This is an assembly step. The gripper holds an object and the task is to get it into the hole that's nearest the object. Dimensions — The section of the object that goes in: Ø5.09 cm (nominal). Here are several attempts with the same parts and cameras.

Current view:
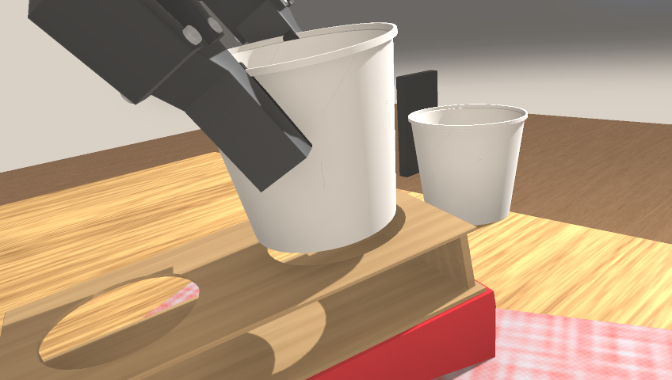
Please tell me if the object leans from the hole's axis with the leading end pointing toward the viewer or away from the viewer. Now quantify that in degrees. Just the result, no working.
1 degree away
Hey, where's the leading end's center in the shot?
(325,218)
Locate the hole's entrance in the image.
(335,228)
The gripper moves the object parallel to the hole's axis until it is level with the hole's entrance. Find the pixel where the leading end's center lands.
(331,242)

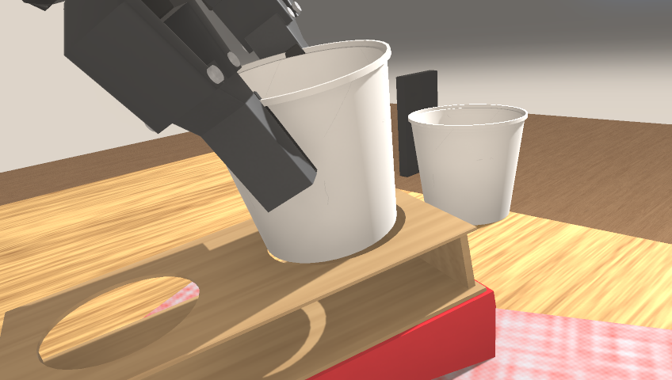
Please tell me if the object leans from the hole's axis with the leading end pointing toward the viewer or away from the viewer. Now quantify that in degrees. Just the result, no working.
3 degrees away
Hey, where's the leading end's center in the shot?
(330,225)
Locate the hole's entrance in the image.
(335,228)
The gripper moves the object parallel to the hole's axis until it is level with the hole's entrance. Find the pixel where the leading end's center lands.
(331,229)

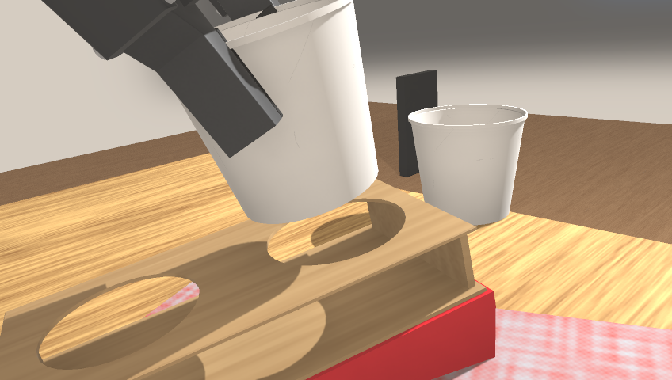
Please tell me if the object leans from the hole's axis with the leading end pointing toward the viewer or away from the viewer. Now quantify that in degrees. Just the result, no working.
2 degrees away
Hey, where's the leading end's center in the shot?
(310,187)
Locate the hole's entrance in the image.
(335,228)
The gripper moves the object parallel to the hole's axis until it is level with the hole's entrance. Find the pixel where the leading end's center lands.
(323,234)

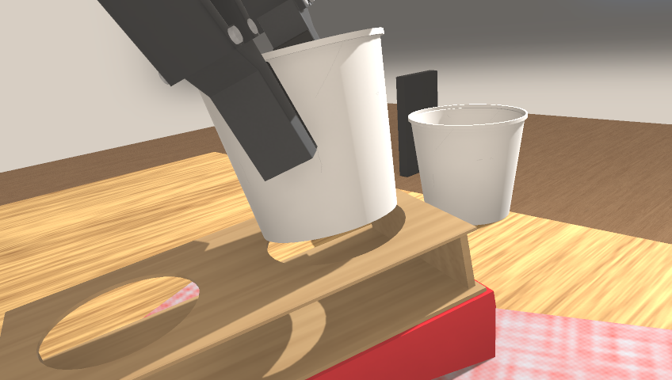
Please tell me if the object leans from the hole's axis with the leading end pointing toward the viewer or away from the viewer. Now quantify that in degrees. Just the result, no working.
10 degrees toward
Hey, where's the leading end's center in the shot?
(330,217)
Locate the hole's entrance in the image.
(335,228)
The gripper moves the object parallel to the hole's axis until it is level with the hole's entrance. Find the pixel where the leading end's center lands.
(333,232)

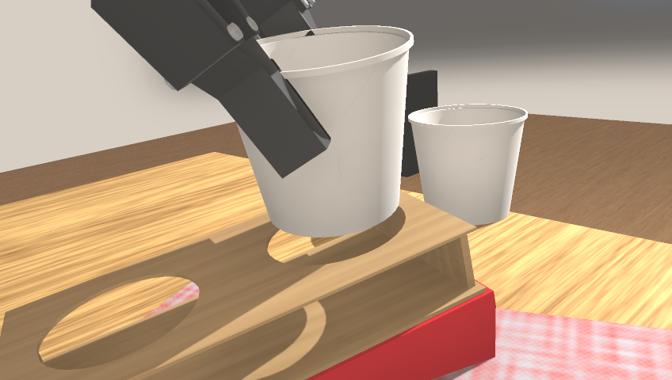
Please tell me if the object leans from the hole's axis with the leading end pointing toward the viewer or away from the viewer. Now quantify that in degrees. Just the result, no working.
4 degrees away
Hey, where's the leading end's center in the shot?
(333,204)
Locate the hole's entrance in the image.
(335,228)
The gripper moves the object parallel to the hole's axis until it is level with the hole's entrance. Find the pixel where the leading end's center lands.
(337,219)

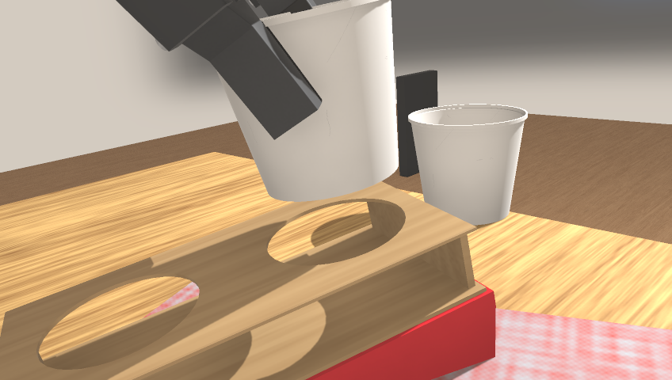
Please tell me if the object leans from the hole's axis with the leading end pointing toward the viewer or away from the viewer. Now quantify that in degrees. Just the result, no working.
3 degrees toward
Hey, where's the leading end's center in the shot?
(332,175)
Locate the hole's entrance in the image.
(335,228)
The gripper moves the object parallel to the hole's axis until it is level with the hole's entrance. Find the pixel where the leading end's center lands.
(343,218)

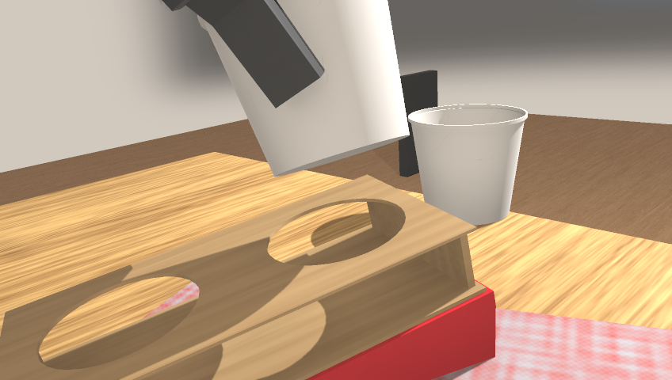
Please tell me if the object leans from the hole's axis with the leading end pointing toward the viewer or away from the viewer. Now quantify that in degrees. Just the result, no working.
20 degrees toward
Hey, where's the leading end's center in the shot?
(341,156)
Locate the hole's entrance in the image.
(335,228)
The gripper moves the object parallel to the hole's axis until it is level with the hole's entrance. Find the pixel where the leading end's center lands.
(357,225)

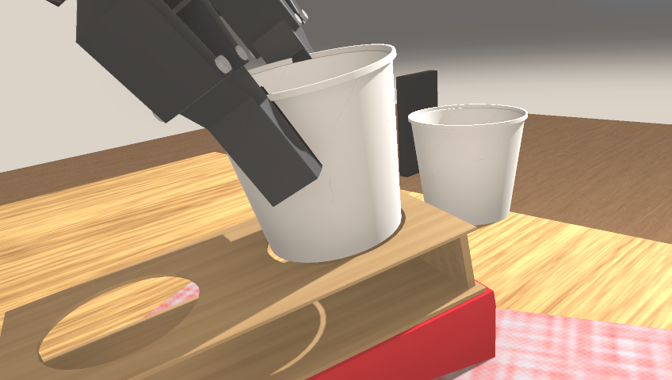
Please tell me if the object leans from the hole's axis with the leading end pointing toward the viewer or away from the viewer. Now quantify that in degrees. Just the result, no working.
0 degrees
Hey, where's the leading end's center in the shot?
(335,228)
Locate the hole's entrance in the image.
(335,228)
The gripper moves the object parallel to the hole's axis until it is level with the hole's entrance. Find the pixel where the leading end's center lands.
(335,228)
